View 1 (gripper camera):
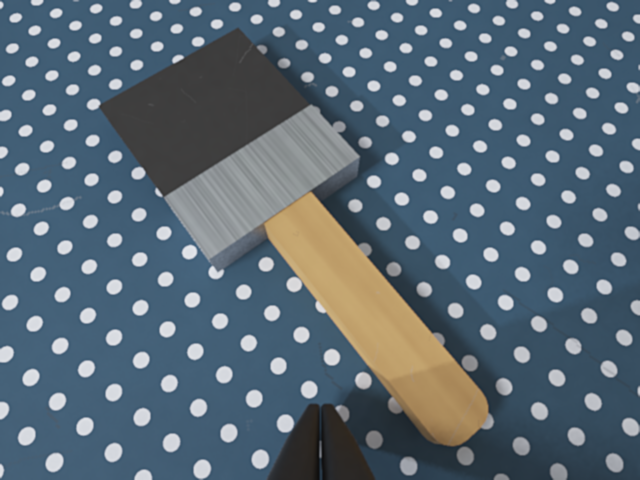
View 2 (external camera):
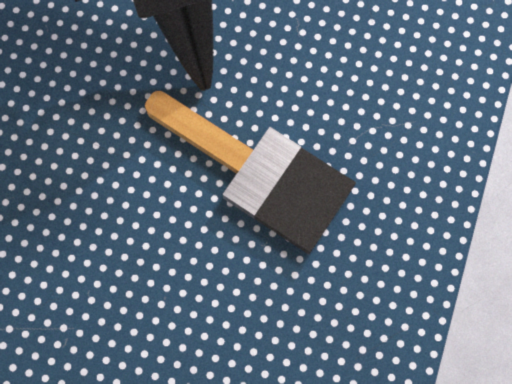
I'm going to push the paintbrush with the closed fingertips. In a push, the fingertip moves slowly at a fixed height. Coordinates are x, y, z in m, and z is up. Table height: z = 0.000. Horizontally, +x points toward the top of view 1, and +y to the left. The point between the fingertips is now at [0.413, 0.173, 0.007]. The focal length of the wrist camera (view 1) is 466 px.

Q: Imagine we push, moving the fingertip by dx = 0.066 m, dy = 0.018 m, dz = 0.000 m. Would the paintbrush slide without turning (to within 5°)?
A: Yes.

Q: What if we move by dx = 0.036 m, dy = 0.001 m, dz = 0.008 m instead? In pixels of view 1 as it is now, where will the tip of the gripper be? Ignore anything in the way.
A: [316, 288]
